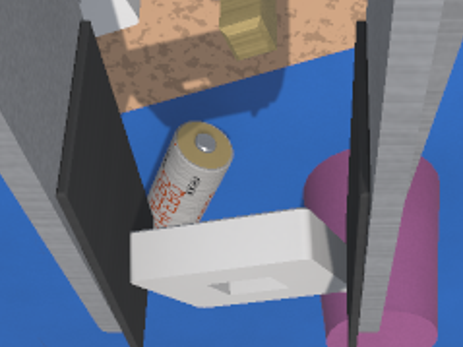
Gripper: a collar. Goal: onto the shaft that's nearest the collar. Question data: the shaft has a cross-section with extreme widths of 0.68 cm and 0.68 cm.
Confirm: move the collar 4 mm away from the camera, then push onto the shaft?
No. That move goes the wrong way. Tilt the collar's rear end 4° left and 22° towards the camera, pivoting on its leading end. Twist it 2° counterclockwise, as seen from its rear end. Move the collar 4 mm towards the camera. Then guide it straight on.
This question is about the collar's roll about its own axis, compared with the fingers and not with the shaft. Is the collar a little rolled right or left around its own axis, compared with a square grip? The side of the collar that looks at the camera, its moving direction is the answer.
left
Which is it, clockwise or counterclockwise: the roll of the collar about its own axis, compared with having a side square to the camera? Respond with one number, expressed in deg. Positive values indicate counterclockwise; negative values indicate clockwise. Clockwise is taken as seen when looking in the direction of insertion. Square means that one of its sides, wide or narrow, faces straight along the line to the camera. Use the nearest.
19
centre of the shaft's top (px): (248, 43)
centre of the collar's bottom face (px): (246, 240)
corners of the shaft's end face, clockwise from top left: (227, 36), (257, 27), (269, 51), (240, 59)
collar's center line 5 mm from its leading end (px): (248, 275)
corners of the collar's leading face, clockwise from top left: (124, 232), (307, 205), (351, 247), (198, 267)
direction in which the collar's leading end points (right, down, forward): [-0.07, -0.99, 0.07]
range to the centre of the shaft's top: 14.1 cm
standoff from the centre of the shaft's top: 33 mm
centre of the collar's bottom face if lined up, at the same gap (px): (247, 221)
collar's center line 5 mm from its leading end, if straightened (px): (246, 270)
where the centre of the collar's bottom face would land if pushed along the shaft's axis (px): (247, 66)
